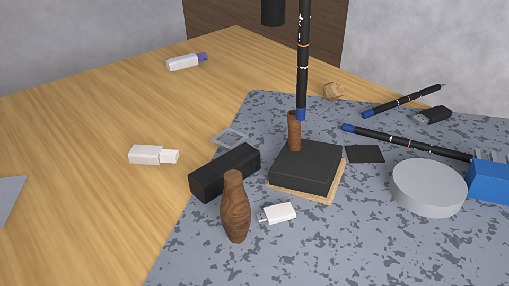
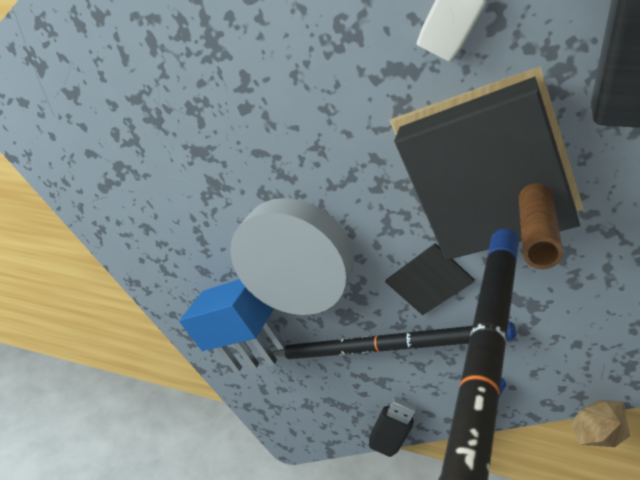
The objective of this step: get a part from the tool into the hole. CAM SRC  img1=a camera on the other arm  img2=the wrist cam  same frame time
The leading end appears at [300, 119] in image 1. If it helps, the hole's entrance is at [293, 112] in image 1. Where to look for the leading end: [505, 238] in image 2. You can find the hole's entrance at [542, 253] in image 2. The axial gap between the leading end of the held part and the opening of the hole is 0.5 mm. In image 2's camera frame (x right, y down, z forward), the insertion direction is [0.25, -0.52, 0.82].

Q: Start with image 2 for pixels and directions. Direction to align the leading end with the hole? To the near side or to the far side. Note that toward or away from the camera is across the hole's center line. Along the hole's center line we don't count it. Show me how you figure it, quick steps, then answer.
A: Image 2: leading end at [505, 238], hole at [542, 253]
Image 1: leading end at [300, 119], hole at [293, 112]
Let g be the gap along the axis, d the offset away from image 2's camera, and s the offset to the right in image 2
s ≈ -10.1 mm
In image 2 it looks -5.5 mm out along the axis: 0.54 g + 0.84 d + 0.04 s = -5.5
In image 1 it looks -5.2 mm out along the axis: 0.85 g + 0.44 d + 0.28 s = -5.2
Solving: g = 0.5 mm, d = -6.4 mm
Answer: far side
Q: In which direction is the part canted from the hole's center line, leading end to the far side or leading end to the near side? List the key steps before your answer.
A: If it were straight, the part would be seen about 31° from end-on
It's seen about 29° from end-on
Its back end leans 31 - 29 = 2° to the near side, so its leading end points to the far side
Answer: far side
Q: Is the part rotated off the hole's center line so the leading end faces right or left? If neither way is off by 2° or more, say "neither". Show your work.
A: Leading end at [505, 238]
50 mm back along its center line: [487, 345]
If it were straight, that would be at [509, 354]
The difference has a component of 20.9 px left
At about 4.68 px/mm, that's 20.9 / 4.68 = 4.5 mm
Its back end leans asin(4.5 / 50) = 5° that way, so its leading end points right
Answer: right
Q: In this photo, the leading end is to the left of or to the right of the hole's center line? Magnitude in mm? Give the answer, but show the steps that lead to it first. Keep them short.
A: Leading end at [505, 238], hole at [542, 253]
Gap along the axis ≈ 0.5 mm
Pushed straight in, it lands at [505, 238]
Its miss has a component of 36.3 px left
Scale that way ≈ 3.59 px/mm
Offset = 36.3 / 3.59 = 10.1 mm
Answer: left, 10.1 mm
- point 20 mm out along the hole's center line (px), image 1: [292, 91]
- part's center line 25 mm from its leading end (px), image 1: [301, 92]
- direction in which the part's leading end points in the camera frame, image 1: [0.05, 0.75, 0.66]
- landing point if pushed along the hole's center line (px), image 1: [300, 119]
